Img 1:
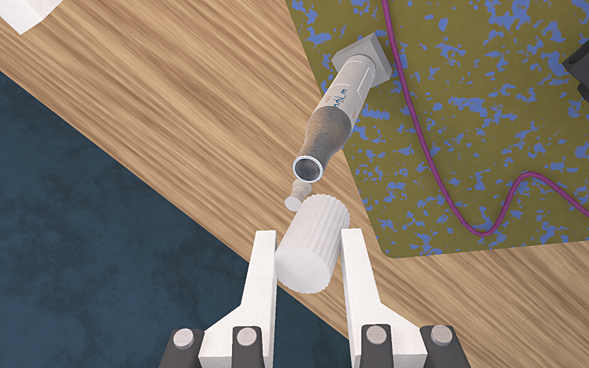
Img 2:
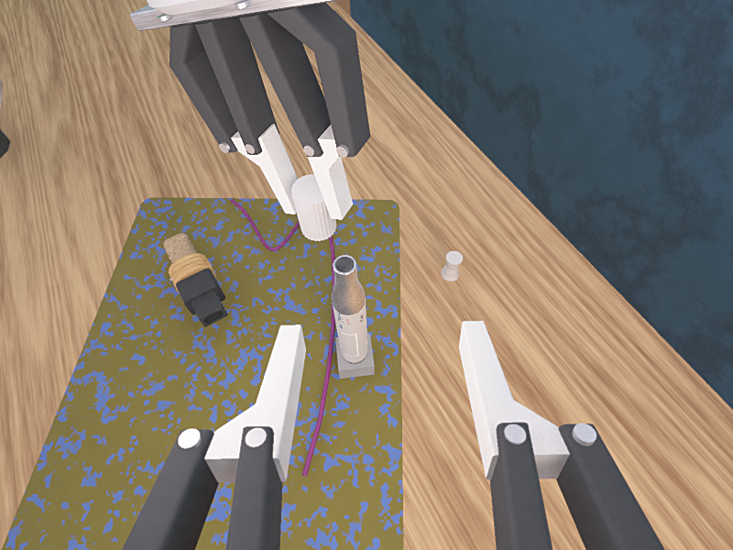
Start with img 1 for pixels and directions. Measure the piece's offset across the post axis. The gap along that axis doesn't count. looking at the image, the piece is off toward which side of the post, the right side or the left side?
the right side
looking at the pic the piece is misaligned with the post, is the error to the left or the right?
to the right
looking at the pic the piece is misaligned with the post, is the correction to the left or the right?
to the left
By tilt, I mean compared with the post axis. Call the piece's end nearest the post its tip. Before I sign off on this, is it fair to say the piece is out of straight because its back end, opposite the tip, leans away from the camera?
No
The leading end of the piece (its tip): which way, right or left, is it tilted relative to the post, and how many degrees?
Right, 2°
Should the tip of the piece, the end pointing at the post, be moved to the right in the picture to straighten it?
No
